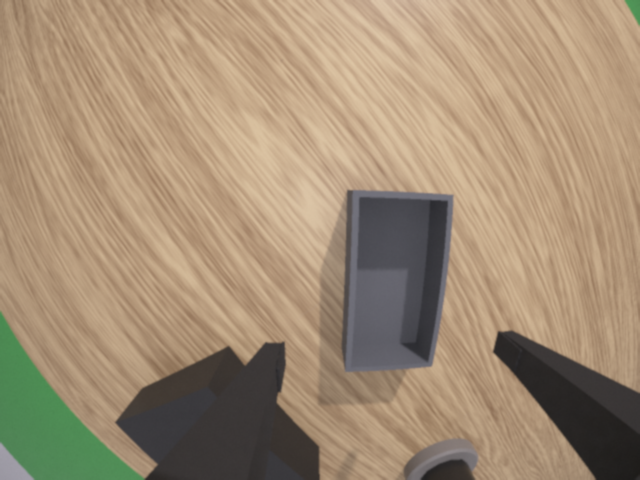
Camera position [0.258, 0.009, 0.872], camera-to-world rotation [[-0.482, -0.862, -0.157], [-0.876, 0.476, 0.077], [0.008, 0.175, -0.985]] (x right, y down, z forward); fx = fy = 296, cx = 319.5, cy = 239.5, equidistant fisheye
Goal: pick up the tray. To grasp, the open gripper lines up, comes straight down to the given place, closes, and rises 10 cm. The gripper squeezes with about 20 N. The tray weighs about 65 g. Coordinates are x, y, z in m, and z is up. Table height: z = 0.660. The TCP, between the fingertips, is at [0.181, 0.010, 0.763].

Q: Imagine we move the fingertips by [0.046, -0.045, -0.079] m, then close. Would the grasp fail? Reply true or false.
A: false

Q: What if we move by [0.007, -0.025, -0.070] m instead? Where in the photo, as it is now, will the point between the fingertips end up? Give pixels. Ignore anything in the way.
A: [401, 267]

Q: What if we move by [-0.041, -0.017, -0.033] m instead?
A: [437, 357]
